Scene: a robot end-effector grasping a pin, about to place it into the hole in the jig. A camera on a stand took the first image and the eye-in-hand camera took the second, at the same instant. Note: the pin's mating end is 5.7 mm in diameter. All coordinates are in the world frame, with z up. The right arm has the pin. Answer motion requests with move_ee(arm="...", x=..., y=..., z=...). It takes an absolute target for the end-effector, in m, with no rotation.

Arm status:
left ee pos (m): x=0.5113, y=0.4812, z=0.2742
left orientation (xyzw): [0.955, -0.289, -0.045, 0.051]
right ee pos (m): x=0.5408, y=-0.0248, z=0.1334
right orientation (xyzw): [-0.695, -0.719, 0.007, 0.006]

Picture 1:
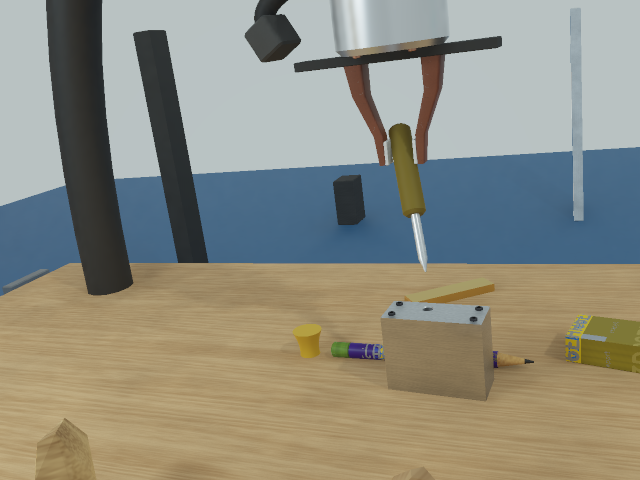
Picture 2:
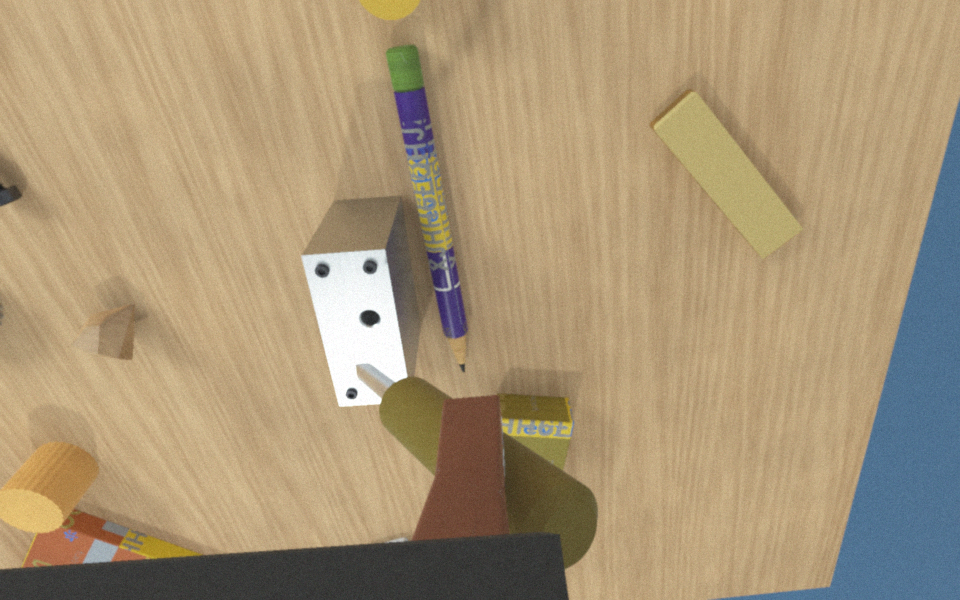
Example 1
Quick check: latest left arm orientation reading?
[0.955, -0.289, -0.045, 0.051]
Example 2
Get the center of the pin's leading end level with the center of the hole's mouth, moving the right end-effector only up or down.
move_ee(arm="right", x=0.5408, y=-0.0248, z=0.1093)
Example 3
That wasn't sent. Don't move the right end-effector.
move_ee(arm="right", x=0.5408, y=-0.0248, z=0.1334)
